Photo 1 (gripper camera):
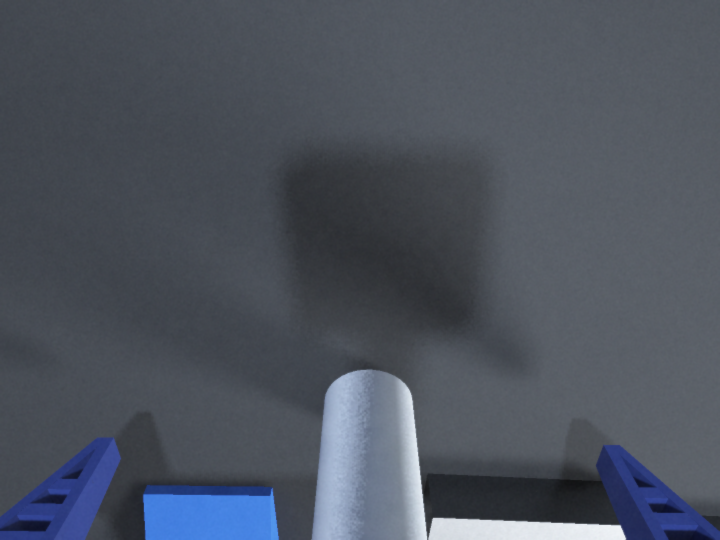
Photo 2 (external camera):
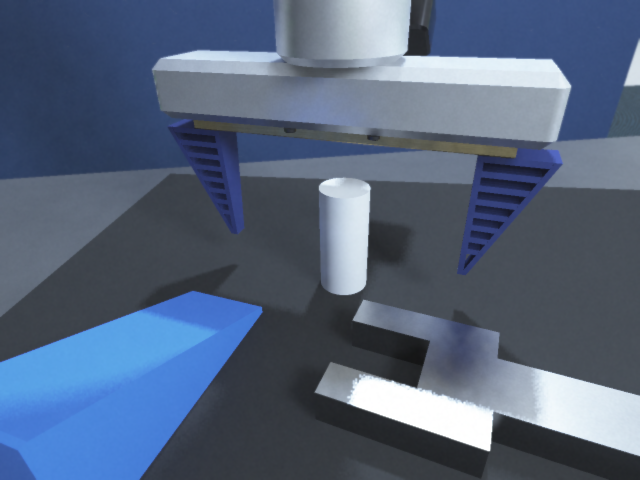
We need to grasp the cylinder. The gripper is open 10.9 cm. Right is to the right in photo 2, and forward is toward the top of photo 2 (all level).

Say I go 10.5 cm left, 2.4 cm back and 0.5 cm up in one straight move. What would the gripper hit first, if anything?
Nothing
